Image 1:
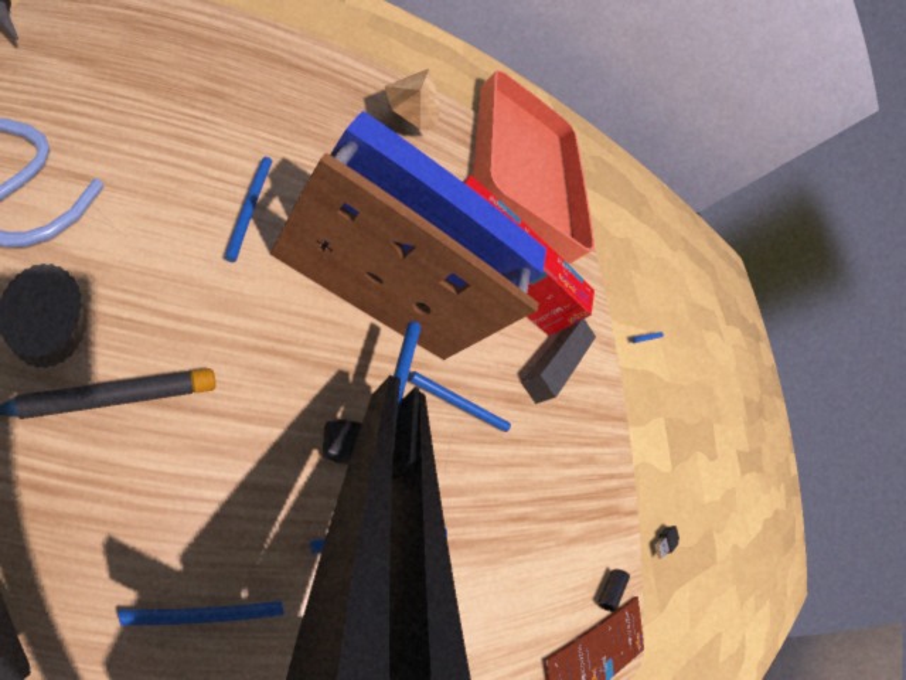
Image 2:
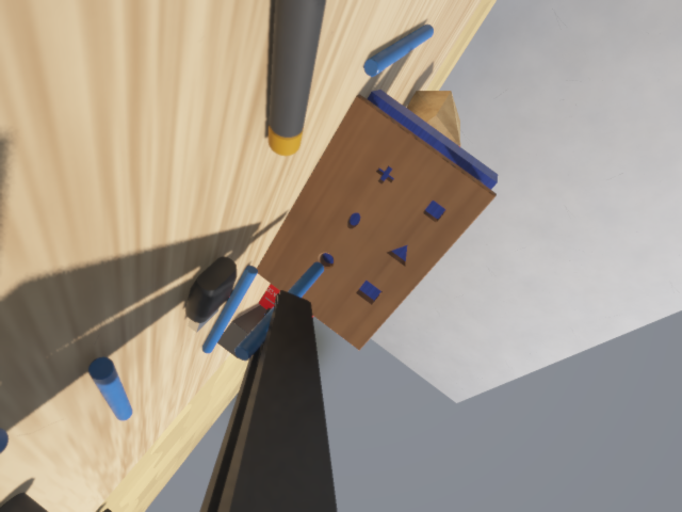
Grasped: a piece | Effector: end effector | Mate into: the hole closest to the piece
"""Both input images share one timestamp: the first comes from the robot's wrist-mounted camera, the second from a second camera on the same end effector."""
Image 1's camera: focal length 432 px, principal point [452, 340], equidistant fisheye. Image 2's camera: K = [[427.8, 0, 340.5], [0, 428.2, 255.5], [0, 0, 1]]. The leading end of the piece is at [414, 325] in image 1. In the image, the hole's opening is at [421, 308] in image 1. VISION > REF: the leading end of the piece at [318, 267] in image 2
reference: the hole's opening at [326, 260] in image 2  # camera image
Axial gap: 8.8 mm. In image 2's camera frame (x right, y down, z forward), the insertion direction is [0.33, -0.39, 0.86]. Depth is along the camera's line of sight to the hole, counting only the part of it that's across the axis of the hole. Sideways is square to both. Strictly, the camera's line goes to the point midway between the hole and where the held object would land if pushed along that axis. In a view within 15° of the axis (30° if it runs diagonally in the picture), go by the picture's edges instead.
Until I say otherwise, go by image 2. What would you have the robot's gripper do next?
Tilt the piece's rear end 4 deg nearer to the camera, pivoting on its tip. Then slide it straight in.

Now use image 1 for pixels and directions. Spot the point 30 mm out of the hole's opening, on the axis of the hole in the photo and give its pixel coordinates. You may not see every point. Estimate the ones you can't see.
[400, 368]

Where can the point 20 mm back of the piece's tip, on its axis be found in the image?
[403, 367]

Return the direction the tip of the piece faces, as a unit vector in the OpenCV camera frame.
[0.18, -0.84, 0.52]

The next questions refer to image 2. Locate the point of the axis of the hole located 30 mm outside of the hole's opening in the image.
[298, 291]

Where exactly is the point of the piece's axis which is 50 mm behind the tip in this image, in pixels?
[258, 335]

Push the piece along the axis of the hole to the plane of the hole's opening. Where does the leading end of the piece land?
[325, 259]

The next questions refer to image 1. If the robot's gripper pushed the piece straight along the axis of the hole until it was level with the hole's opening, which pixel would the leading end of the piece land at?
[420, 308]
